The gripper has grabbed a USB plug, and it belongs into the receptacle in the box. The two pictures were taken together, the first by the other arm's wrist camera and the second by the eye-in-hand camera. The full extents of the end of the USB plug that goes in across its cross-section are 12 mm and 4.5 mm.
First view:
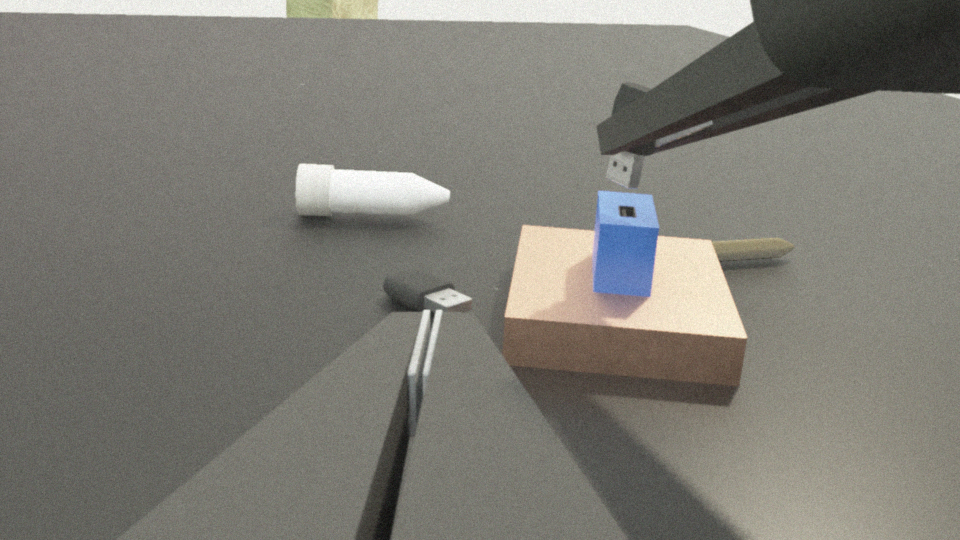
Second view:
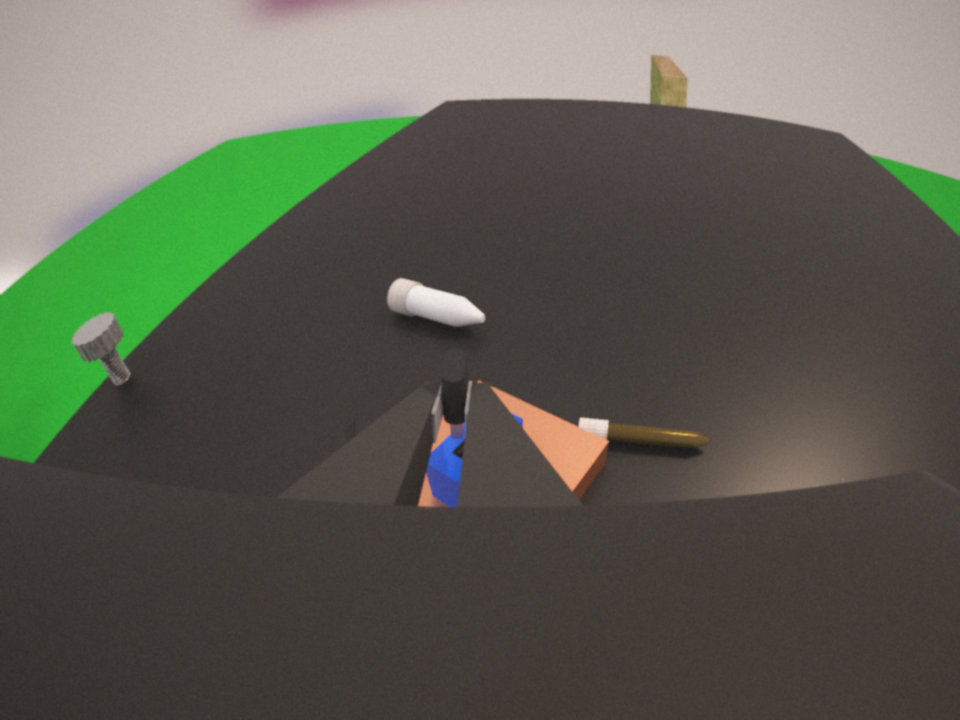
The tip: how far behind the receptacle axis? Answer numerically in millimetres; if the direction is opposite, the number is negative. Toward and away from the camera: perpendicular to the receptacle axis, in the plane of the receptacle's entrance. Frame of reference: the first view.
-1.1
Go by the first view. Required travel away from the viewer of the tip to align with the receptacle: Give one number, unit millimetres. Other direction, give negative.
1.1
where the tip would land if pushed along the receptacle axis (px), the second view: (460, 443)
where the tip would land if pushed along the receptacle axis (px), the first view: (618, 211)
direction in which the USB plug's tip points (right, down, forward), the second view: [0.00, 0.72, 0.69]
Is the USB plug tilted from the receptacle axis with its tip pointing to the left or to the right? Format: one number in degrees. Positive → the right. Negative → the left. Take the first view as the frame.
-6
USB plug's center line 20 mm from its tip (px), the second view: (455, 389)
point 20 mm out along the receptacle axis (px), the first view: (633, 153)
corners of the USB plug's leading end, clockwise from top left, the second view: (452, 413), (464, 414), (463, 439), (450, 439)
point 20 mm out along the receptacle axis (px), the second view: (462, 409)
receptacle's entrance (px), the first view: (627, 211)
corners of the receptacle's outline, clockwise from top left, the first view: (619, 205), (633, 206), (635, 217), (620, 216)
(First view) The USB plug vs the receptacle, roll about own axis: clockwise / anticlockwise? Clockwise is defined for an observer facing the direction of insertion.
anticlockwise
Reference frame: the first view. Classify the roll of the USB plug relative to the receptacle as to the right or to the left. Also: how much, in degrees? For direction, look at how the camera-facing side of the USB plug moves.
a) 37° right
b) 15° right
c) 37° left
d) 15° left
a
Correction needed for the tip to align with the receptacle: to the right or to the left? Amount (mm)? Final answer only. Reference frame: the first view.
2.8 mm right
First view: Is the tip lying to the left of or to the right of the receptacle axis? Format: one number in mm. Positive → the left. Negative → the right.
2.8
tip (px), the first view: (621, 182)
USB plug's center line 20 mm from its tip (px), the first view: (634, 124)
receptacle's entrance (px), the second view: (467, 445)
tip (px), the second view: (457, 426)
